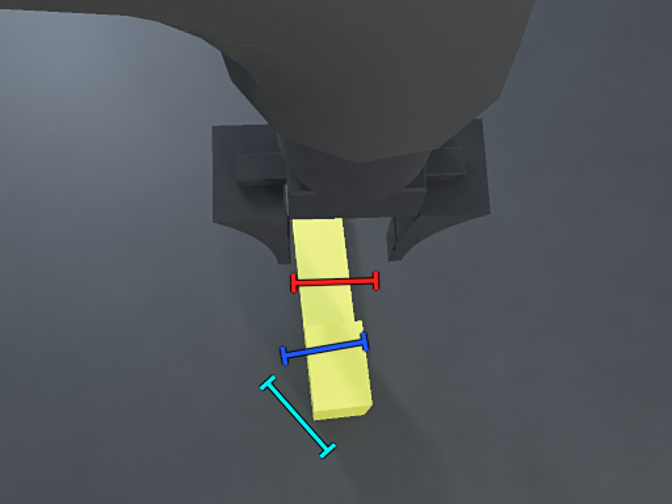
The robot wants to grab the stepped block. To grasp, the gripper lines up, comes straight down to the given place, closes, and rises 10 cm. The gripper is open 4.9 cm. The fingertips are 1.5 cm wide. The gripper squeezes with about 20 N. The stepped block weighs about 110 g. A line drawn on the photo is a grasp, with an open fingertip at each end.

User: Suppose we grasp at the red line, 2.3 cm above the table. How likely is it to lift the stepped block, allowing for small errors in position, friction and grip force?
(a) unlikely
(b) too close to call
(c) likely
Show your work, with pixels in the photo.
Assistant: Open fingertips: (293, 283) and (376, 280)
Way in: clear.
Between the pads: nothing. They close 0.9 cm short of it.
Answer: a
